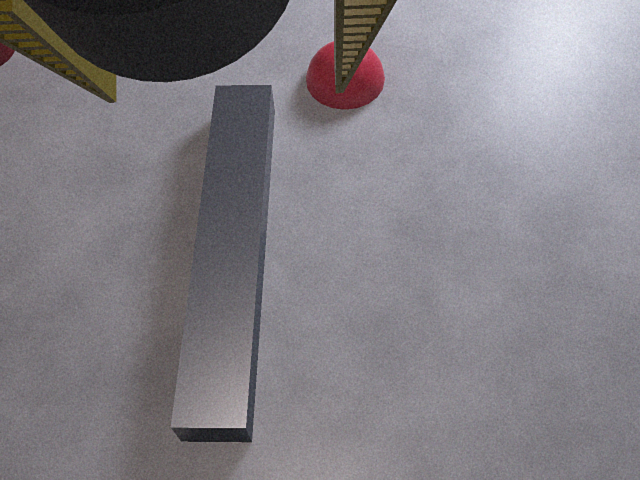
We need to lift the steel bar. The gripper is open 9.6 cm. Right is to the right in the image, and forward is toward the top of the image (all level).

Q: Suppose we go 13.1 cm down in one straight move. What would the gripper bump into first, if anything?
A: Nothing
